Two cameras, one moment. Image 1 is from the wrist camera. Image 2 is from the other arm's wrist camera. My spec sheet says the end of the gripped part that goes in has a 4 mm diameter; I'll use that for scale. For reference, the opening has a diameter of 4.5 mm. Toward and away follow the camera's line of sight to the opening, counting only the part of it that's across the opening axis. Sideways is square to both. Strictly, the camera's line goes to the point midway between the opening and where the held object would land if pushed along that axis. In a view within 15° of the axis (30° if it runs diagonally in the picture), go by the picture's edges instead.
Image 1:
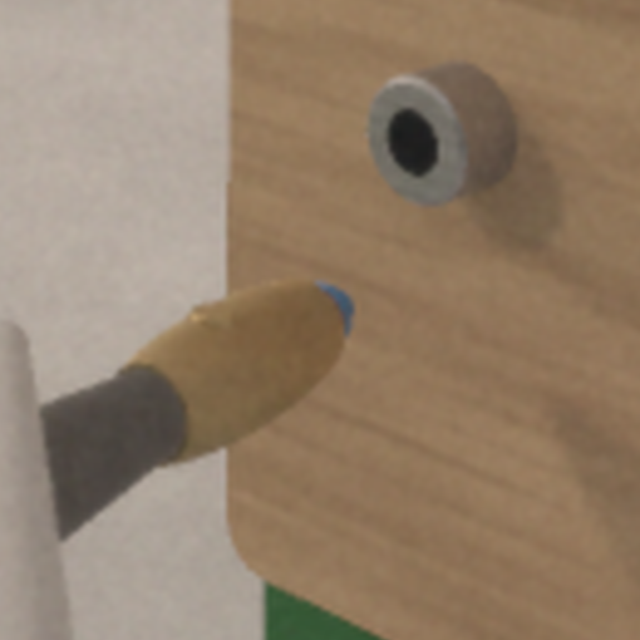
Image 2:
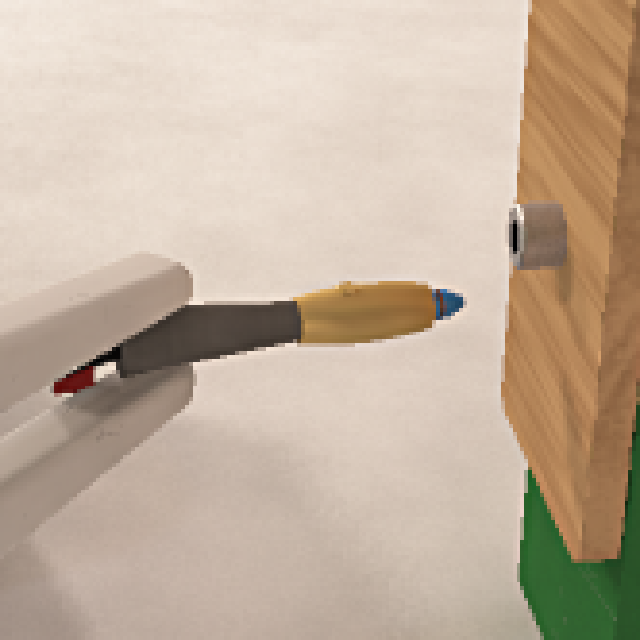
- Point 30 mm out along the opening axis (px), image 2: (289,244)
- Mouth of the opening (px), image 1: (412,142)
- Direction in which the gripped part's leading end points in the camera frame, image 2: [0.92, -0.10, 0.38]
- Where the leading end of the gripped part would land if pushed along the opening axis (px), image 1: (404,280)
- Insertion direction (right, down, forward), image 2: [0.97, -0.04, 0.22]

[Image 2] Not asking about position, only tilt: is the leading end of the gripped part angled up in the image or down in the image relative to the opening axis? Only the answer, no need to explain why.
Up

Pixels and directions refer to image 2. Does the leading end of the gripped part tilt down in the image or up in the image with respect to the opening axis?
Up

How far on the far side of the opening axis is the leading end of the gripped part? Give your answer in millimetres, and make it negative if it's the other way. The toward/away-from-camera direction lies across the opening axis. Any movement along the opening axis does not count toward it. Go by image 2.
+4.8

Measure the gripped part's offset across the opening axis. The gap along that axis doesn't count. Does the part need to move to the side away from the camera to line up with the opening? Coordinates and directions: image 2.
No
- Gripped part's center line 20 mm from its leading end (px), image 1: (179,397)
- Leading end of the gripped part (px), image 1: (342,304)
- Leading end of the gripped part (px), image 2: (461,301)
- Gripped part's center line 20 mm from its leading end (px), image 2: (320,318)

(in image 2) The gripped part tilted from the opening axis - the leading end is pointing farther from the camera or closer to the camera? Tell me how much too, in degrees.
9.8° farther

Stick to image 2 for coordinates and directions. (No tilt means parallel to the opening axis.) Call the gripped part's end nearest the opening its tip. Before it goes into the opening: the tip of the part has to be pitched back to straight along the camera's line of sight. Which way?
Toward the lens
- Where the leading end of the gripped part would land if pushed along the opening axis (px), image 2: (508,299)
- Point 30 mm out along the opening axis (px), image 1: (102,246)
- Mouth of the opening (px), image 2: (514,236)
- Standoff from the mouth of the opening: 6.5 mm

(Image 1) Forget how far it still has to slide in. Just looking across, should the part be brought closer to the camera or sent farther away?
closer
